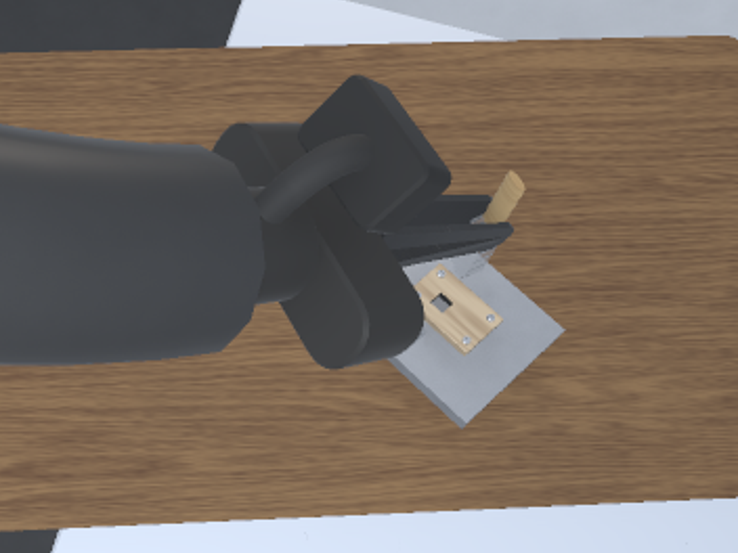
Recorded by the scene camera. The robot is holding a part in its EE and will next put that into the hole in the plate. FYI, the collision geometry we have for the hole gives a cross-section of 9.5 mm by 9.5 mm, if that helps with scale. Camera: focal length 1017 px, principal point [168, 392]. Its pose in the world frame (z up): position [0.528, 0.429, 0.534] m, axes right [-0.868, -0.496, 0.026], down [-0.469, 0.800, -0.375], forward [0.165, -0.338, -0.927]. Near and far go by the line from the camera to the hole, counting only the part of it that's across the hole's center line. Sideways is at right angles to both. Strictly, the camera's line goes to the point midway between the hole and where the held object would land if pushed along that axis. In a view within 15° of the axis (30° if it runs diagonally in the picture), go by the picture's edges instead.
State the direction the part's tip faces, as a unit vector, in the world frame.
[0.00, 0.00, -1.00]
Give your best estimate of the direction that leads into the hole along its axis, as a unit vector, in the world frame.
[0.00, 0.00, -1.00]
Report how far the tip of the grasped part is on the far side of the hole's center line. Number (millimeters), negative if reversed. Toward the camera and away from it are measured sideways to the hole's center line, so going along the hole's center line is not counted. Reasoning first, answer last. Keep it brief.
Tip at [461, 272], hole at [441, 302]
Gap along the axis ≈ 25.6 mm
Pushed straight in, it lands at [448, 294]
Its miss has a component of 10.6 px to the far side
Scale that way ≈ 1.52 px/mm
Offset = 10.6 / 1.52 = 7.0 mm
Final answer: 7.0
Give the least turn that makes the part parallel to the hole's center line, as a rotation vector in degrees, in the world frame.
[0, 0, 0]
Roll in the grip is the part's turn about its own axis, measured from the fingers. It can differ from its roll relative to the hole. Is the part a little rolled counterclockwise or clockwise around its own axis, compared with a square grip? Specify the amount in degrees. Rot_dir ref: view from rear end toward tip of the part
Hard to tell from this view: somewhere between 29° clockwise and 9° counterclockwise. A closer look or another angle would help.
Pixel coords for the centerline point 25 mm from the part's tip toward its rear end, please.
[475, 249]
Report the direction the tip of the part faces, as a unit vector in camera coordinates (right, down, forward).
[-0.03, 0.37, 0.93]
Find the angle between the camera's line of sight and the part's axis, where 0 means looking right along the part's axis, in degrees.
33
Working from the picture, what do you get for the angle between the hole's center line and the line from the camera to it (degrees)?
31
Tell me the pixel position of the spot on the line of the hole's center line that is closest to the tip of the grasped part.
[454, 281]
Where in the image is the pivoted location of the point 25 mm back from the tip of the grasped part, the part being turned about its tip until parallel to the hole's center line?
[475, 249]
